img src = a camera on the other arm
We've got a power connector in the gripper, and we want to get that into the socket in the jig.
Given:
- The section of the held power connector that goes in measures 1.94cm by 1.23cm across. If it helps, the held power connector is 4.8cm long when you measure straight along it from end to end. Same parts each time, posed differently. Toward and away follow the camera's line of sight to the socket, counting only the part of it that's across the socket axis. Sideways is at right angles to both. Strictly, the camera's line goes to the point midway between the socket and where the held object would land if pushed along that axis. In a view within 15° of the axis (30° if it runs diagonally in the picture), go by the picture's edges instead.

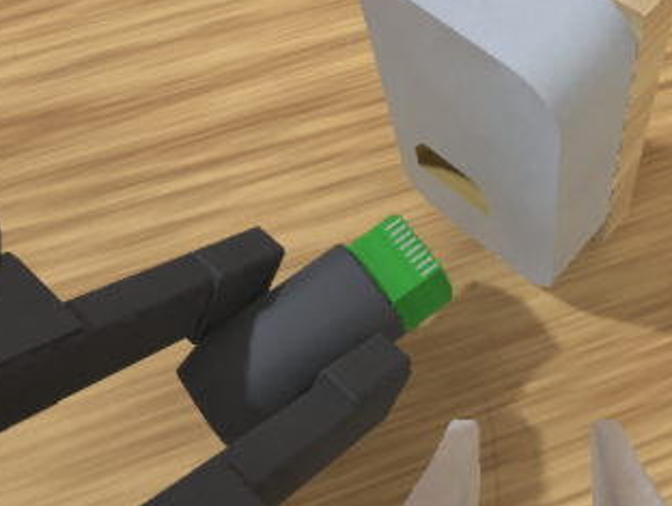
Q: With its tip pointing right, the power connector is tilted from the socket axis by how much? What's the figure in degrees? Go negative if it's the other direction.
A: 10

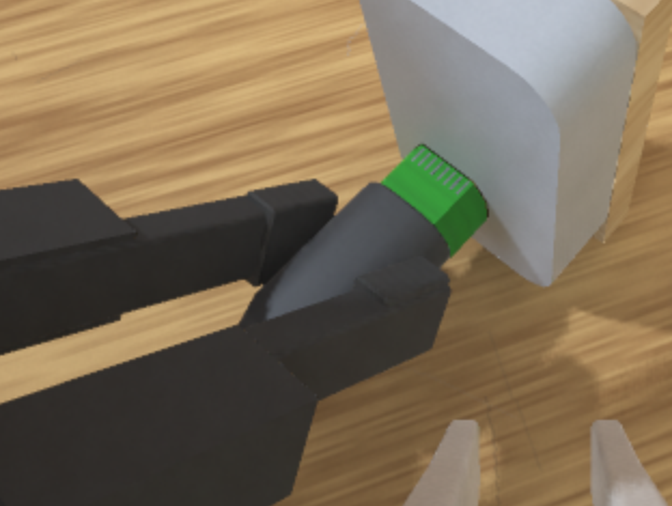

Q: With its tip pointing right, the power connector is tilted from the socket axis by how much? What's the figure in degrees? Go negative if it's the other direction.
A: 0

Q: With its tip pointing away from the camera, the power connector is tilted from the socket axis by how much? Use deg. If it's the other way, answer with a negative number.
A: 0

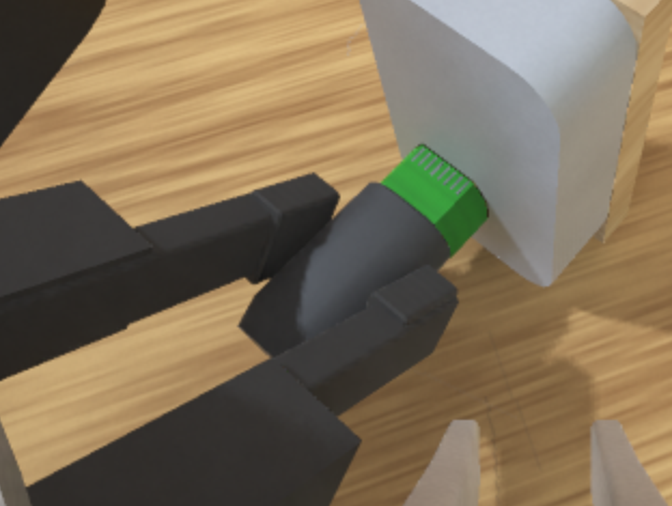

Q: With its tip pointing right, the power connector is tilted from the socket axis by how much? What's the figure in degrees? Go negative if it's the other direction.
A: 0

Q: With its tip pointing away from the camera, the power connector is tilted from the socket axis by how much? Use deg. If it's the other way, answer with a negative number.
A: 0

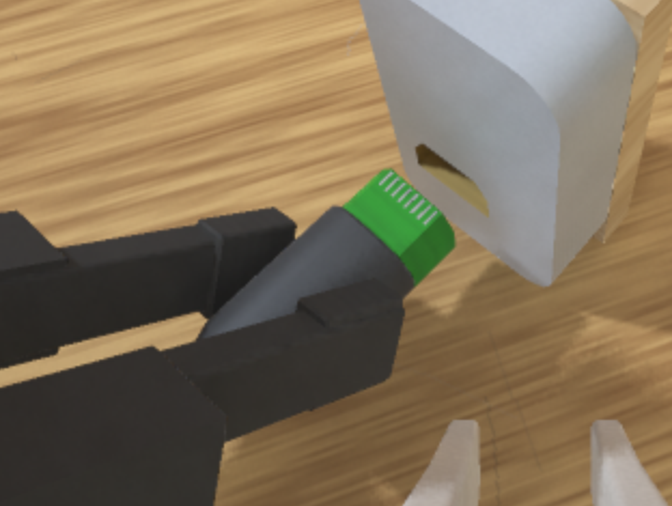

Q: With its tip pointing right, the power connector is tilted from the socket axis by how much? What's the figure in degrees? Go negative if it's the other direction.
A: 2

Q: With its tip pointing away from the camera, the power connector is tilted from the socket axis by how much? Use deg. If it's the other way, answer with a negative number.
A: -2

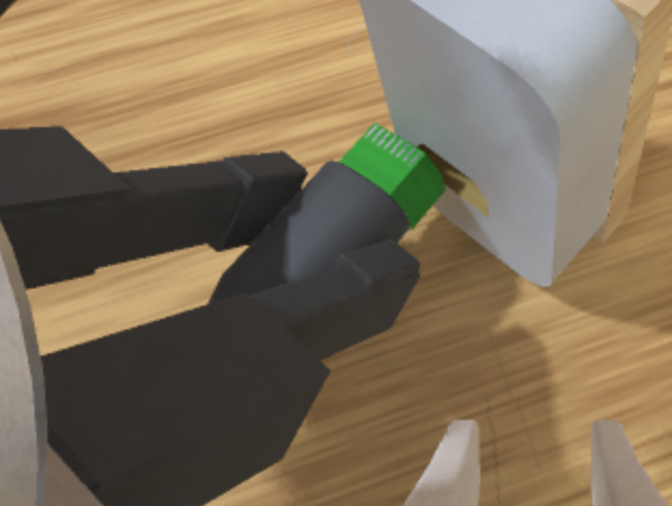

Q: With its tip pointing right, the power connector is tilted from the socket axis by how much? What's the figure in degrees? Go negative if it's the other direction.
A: -4

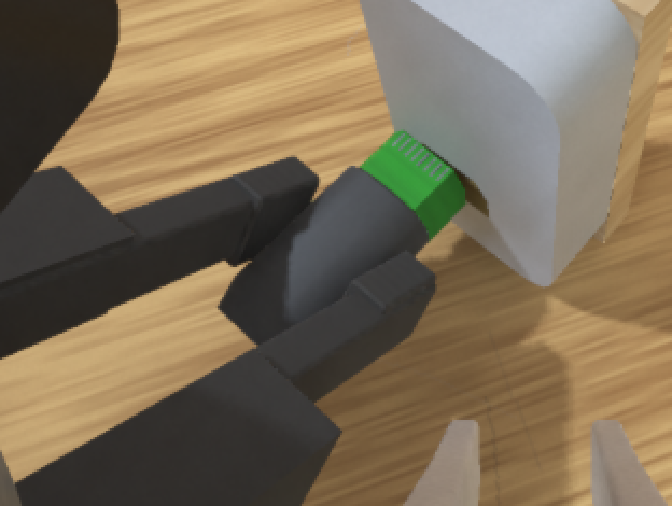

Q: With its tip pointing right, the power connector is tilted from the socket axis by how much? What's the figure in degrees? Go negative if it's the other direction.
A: 0

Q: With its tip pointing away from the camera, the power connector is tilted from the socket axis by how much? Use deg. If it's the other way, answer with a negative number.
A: -1

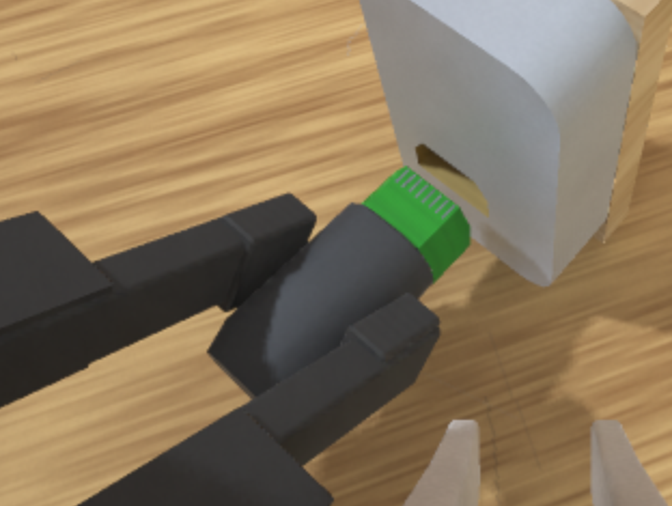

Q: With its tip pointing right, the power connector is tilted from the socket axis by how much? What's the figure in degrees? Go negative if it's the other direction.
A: 1

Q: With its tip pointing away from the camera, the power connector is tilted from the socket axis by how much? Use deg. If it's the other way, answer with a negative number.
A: 4

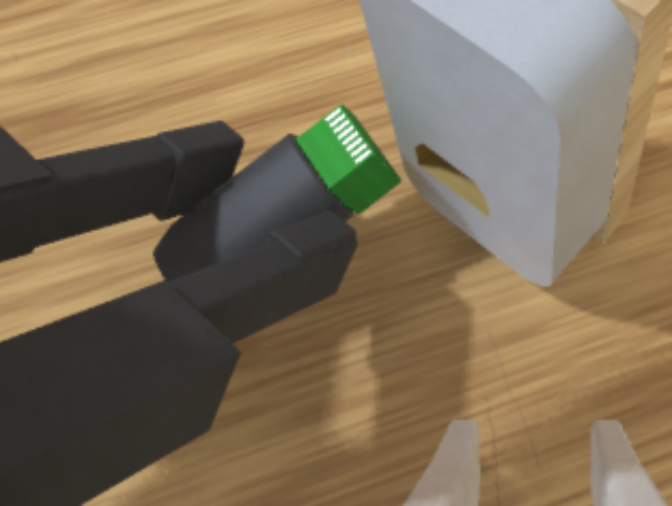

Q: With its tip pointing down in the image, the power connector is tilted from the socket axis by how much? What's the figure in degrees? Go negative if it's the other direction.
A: 7

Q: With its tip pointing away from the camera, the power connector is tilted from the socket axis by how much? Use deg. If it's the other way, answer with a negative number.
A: -20
